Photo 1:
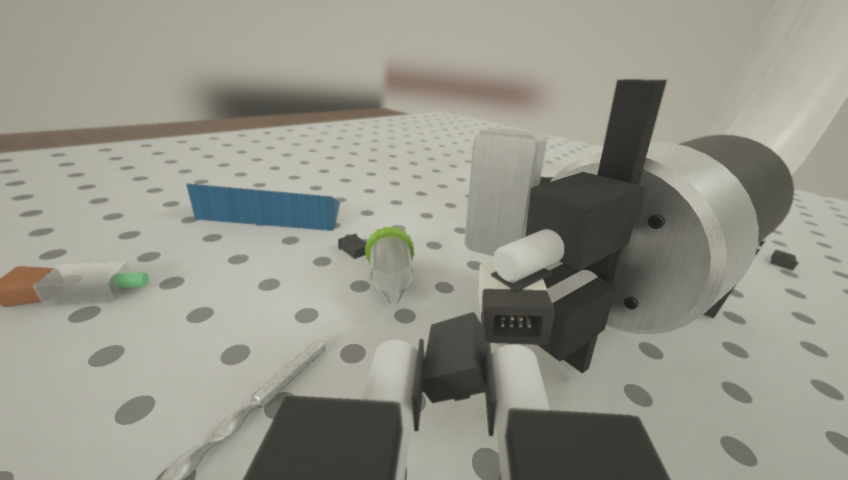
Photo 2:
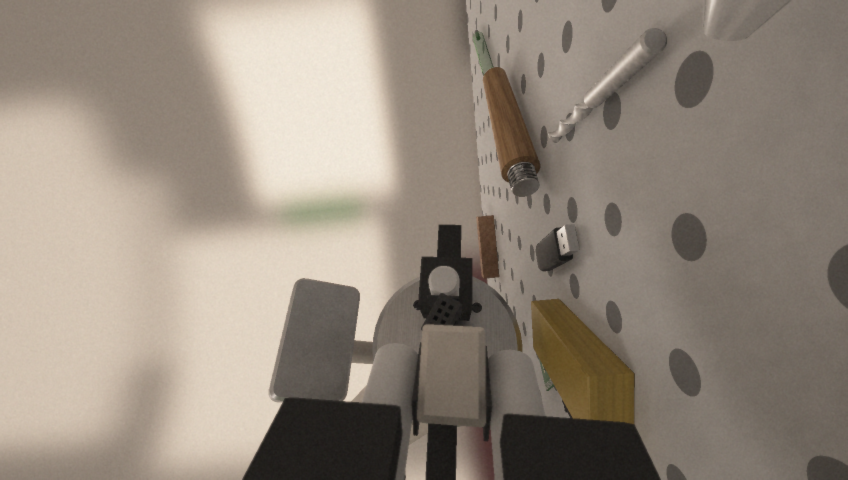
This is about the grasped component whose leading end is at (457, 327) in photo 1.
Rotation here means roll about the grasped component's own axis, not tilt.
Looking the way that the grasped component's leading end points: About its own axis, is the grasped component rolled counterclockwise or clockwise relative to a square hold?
Counterclockwise
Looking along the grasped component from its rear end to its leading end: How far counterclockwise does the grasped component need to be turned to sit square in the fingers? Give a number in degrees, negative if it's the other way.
-26.7
